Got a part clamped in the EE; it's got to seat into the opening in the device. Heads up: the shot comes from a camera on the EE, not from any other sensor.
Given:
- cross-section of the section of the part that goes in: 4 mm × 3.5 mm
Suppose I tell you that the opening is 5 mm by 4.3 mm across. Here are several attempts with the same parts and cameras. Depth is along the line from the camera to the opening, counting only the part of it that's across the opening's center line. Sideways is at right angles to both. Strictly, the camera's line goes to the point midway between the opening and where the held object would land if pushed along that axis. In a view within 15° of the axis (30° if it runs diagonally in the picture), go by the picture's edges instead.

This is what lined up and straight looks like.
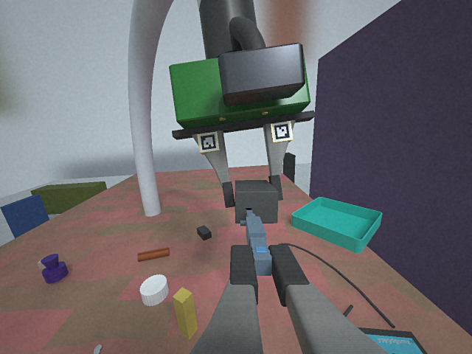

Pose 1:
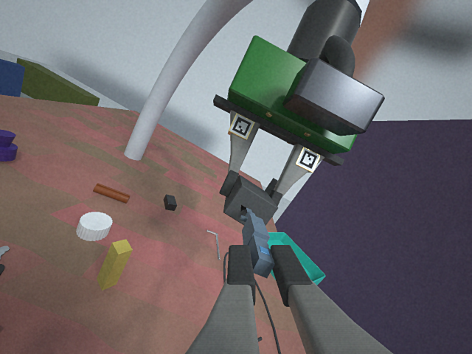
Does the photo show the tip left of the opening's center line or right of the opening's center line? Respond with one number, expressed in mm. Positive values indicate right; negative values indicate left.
+3.4
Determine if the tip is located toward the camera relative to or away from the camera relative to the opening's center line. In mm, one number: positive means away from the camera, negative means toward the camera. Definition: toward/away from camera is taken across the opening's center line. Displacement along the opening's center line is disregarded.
+2.0
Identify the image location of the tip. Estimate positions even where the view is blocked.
(248, 210)
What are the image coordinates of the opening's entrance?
(242, 208)

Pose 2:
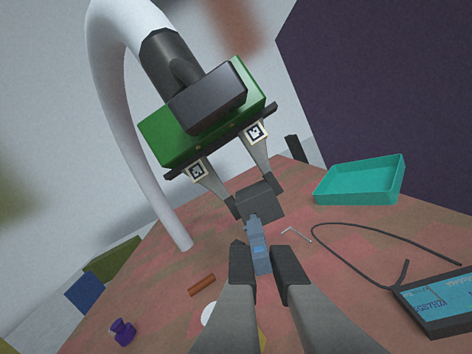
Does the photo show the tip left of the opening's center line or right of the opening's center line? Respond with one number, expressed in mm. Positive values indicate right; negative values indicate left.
-0.8
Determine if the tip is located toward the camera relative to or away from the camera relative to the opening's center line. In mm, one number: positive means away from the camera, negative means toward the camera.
-3.4
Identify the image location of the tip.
(253, 215)
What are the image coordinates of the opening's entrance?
(254, 215)

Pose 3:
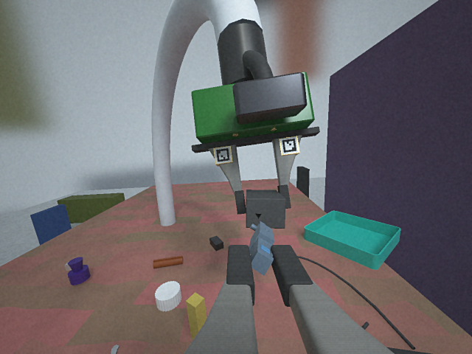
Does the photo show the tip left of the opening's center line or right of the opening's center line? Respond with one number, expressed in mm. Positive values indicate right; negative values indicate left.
+1.0
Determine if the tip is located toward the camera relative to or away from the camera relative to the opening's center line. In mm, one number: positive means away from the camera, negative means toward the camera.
+1.2
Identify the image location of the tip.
(261, 223)
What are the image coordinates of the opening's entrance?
(258, 215)

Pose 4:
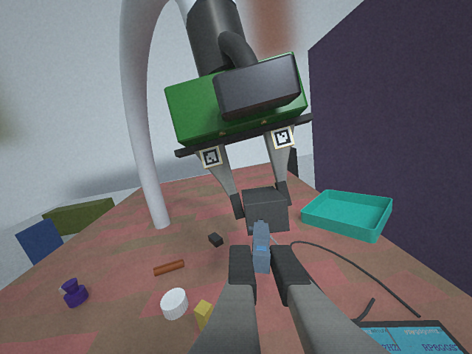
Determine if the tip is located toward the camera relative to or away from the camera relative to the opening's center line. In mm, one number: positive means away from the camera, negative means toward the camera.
-1.4
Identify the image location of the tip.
(260, 221)
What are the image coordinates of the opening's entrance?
(259, 221)

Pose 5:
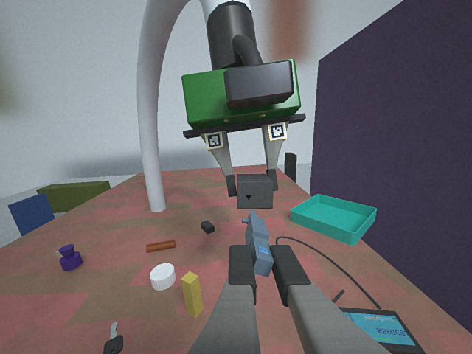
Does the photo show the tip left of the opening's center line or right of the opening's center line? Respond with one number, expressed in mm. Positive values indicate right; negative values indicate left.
-0.8
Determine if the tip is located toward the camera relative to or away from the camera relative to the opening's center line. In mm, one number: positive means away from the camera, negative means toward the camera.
+2.5
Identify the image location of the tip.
(251, 211)
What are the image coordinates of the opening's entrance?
(248, 197)

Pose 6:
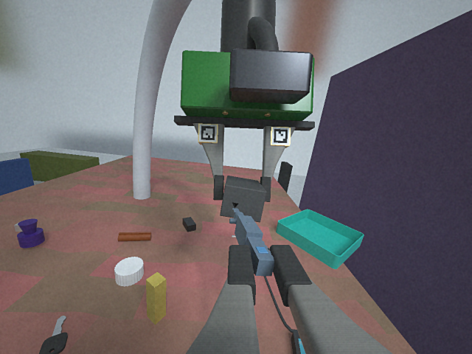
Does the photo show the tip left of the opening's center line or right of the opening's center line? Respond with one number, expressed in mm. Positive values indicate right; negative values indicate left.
-0.2
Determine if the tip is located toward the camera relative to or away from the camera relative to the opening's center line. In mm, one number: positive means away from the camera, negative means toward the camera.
+1.1
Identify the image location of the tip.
(234, 209)
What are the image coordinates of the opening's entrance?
(235, 204)

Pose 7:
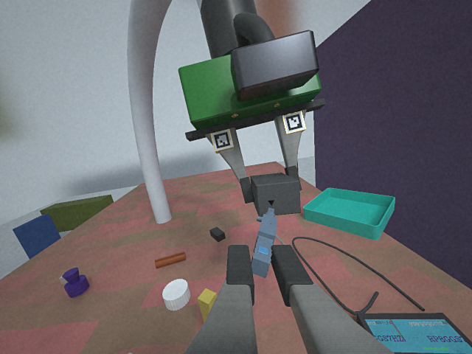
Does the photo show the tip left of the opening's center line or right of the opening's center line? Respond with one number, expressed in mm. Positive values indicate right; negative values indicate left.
-1.4
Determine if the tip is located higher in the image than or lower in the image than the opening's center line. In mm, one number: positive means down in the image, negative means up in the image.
+3.3
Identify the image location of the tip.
(271, 209)
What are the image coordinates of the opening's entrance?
(271, 202)
